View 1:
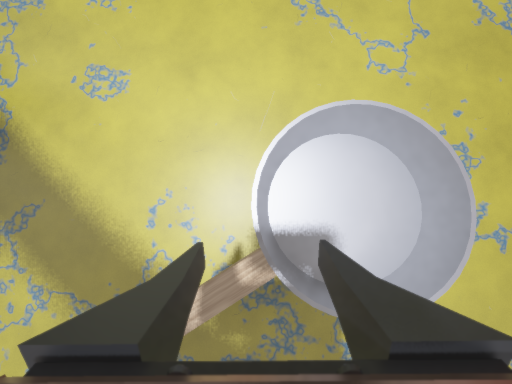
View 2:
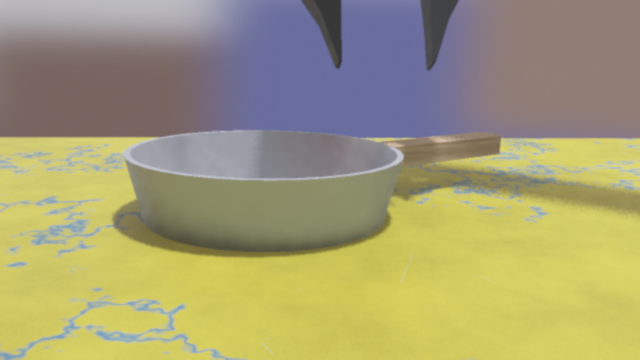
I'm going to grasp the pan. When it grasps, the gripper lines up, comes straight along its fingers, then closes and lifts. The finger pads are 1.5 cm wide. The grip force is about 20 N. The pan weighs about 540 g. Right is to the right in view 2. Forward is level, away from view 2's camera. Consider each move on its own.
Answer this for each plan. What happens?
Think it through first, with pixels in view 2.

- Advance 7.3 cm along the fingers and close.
Open fingertips: [343, 180] and [436, 181]
Their height above the table: 2.1 cm
Way in: clear.
The fingers overlap it by 2.1 cm from their tips.
Width at the pads: 0.8 cm
Once gripped, the pads press on it about 10° from head-on.
Weight: about 540 g
Center of mass: [278, 191]
That's more twist than the pads can resist.
Answer: It swings in the fingers, since they grip too far from its center of mass.

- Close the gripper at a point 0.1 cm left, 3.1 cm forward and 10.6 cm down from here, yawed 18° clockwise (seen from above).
Open fingertips: [333, 213] and [412, 220]
Their height above the table: -1.9 cm
Way in: a finger hits the pan at [420, 138].
Answer: A finger hits the pan on the way in.
